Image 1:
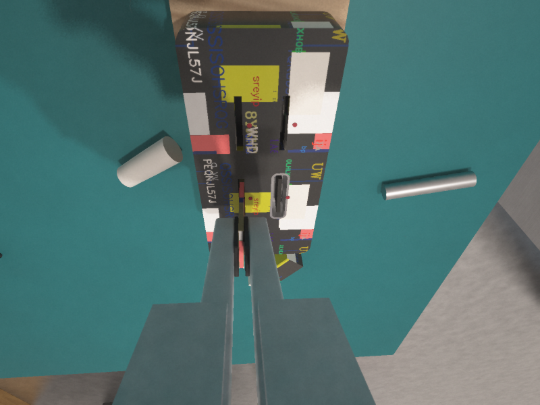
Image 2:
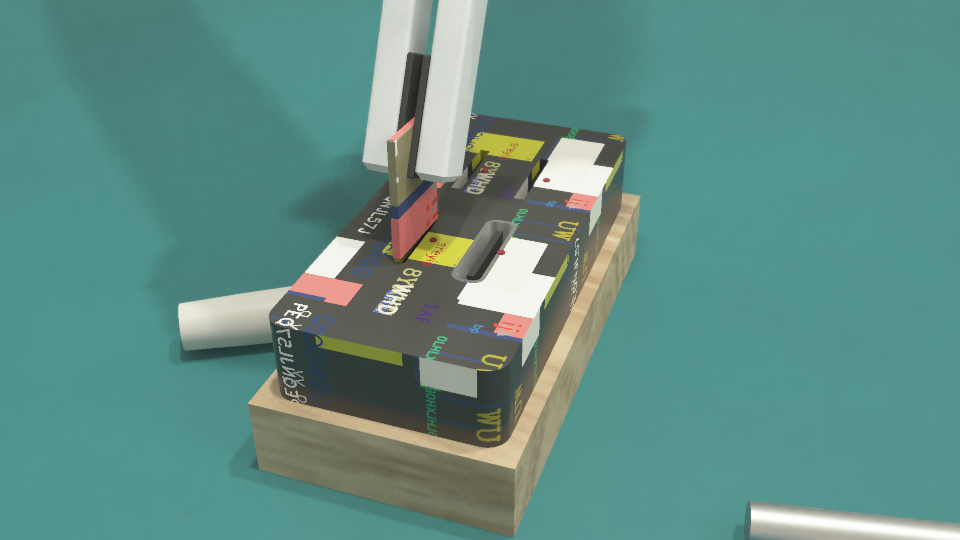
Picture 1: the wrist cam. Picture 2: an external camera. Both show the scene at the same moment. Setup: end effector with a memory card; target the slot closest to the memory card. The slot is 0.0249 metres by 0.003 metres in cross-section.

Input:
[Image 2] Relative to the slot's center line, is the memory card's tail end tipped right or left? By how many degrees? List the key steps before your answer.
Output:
Leading end at (416, 237)
30 mm back along its center line: (411, 130)
If it were straight, that would be at (411, 132)
The difference has a component of 1.0 px right
At about 4.11 px/mm, that's 1.0 / 4.11 = 0.2 mm
Its tail end leans asin(0.2 / 30) = 0° that way
So: 0°

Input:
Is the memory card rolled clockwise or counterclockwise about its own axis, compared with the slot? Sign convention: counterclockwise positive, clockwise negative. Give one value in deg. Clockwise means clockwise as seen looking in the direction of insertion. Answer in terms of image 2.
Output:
-1

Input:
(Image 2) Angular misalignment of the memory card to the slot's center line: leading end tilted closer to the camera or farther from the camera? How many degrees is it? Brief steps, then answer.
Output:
If it were straight, the memory card would be seen about 58° from end-on
It's seen about 61° from end-on
Its tail end leans 61 - 58 = 3° farther from the camera, so its leading end points closer to the camera
So: 3° closer

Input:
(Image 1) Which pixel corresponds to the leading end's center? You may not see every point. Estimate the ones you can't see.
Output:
(242, 201)

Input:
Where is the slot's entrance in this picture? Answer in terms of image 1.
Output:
(241, 198)

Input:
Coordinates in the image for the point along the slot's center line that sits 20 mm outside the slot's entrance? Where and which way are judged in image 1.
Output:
(242, 228)

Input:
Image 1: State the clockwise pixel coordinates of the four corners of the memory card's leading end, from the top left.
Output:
(239, 181), (244, 181), (244, 218), (240, 218)

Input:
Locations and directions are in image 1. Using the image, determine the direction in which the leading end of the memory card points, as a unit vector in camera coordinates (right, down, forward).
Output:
[-0.04, -0.65, 0.76]

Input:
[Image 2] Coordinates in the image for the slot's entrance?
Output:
(417, 237)

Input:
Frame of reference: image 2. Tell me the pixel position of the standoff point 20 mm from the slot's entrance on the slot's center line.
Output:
(414, 169)

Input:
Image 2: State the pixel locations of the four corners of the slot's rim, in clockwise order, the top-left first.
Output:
(430, 213), (440, 215), (404, 263), (393, 261)

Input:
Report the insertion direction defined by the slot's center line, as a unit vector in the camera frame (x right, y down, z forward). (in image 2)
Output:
[0.01, 0.83, 0.55]

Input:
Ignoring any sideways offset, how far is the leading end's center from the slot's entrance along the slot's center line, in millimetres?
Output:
0.7 mm

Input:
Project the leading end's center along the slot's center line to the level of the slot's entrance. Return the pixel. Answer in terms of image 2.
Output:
(416, 240)

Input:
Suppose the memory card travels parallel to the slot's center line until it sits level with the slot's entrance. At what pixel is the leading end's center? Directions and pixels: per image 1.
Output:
(242, 200)

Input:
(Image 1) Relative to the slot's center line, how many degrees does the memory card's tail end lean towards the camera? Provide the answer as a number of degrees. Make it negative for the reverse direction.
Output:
+3
